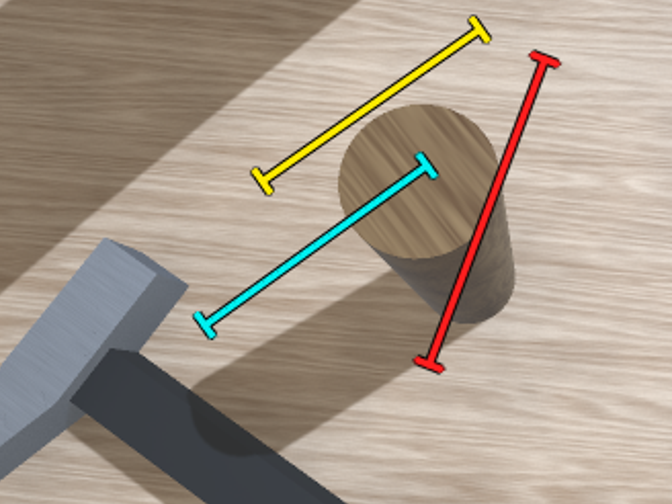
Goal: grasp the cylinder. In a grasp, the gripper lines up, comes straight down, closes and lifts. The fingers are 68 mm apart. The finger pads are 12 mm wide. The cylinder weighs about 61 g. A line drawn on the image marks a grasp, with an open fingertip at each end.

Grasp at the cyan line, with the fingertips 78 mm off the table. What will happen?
A finger hits the cylinder on the way in.
